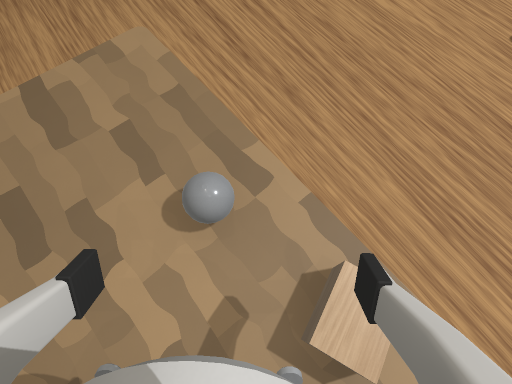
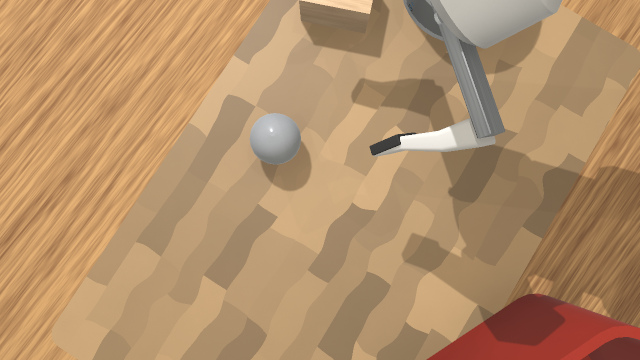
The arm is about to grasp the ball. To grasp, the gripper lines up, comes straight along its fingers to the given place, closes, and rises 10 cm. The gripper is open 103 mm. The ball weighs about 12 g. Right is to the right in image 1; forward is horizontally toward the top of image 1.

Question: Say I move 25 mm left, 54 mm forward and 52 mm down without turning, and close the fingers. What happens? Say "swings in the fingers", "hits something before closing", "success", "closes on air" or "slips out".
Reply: success

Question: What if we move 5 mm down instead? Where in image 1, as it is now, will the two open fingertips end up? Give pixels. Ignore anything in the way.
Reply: (107, 270) and (352, 274)

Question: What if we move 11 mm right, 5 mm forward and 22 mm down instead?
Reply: (149, 264) and (362, 267)

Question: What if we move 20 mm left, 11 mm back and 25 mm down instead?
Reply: (80, 301) and (300, 304)

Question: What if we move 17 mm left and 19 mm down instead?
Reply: (84, 274) and (307, 277)
